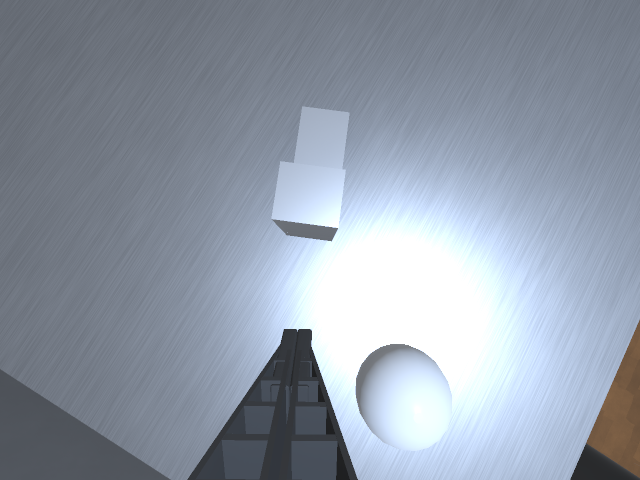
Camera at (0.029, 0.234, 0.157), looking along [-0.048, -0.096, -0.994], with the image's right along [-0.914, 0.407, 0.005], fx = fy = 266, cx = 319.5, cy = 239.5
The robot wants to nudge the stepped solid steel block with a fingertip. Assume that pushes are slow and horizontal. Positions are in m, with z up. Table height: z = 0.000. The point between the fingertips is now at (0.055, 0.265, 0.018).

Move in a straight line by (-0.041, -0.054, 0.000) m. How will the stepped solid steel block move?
It slides, and turns counterclockwise by about 10° (seen from above).

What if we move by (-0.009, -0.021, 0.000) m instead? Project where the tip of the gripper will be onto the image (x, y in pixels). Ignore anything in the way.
(298, 299)

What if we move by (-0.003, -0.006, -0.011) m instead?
(299, 328)

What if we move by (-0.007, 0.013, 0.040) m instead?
(322, 405)

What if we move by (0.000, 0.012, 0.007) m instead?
(306, 373)
